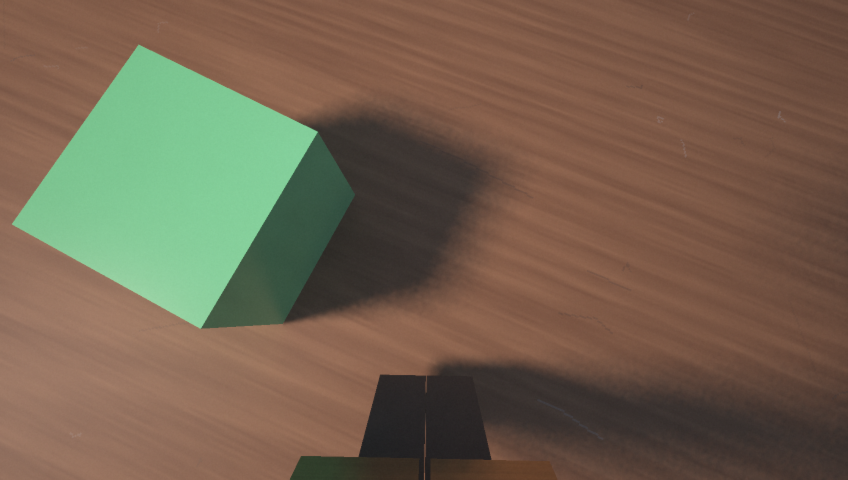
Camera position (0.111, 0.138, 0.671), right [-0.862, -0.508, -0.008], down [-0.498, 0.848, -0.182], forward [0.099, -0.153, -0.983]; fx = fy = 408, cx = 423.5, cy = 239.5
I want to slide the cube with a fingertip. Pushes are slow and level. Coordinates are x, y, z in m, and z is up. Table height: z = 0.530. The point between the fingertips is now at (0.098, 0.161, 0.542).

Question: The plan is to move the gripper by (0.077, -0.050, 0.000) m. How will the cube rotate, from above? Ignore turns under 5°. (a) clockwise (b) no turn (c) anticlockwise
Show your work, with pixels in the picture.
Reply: The push goes from (425, 406) to (302, 147).
In the picture, it goes mostly up.
The center of mass is at (222, 206). Projected to the push's height, it's at (241, 216).
The push's line passes right of the center of mass.
Pushing up, right of the center of mass, turns it counterclockwise.
Answer: c

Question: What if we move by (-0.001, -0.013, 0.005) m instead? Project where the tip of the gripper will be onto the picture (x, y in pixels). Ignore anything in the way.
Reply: (452, 371)
